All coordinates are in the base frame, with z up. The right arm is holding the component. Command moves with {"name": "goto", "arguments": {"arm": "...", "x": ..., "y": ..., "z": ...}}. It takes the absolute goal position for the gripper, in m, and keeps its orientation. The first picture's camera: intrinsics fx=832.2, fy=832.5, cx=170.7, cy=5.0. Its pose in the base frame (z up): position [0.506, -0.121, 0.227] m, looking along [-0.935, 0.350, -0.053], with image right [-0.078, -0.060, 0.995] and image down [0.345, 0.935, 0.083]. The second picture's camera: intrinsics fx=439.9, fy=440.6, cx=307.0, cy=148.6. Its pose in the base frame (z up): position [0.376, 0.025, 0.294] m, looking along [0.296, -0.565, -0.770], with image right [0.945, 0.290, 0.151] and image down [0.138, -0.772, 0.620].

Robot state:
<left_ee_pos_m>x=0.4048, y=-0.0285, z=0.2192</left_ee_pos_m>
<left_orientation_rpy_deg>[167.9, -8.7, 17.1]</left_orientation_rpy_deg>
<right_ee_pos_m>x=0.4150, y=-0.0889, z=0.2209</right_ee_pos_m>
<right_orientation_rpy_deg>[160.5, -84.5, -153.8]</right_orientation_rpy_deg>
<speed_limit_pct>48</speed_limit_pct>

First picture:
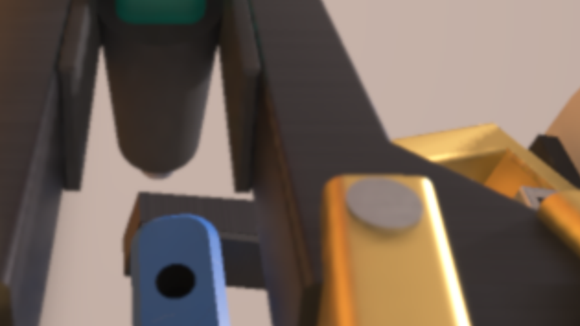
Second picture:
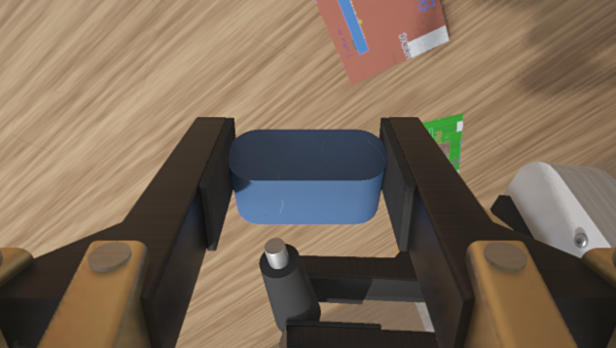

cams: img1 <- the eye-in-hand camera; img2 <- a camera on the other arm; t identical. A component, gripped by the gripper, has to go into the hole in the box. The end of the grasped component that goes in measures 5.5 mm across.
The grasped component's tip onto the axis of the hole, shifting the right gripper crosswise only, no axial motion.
{"name": "goto", "arguments": {"arm": "right", "x": 0.4207, "y": -0.0872, "z": 0.2221}}
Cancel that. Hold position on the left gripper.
{"name": "goto", "arguments": {"arm": "left", "x": 0.4048, "y": -0.0285, "z": 0.2192}}
